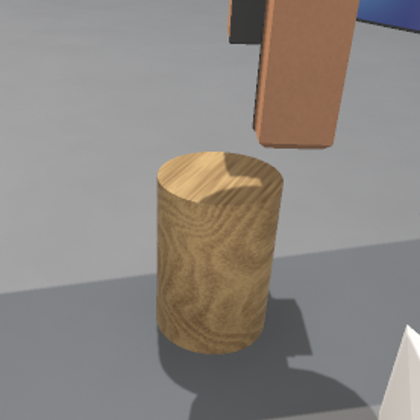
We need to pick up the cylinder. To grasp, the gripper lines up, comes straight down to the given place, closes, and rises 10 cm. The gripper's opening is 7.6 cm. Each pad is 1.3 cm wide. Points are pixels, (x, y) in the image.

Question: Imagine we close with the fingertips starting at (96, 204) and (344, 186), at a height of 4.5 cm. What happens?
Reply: It's held firmly, and lifts cleanly.
